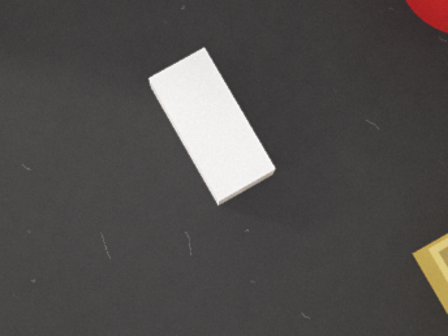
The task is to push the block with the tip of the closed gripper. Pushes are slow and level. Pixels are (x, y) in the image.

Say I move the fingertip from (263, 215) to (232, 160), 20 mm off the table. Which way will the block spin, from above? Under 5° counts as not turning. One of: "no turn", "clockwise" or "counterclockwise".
no turn
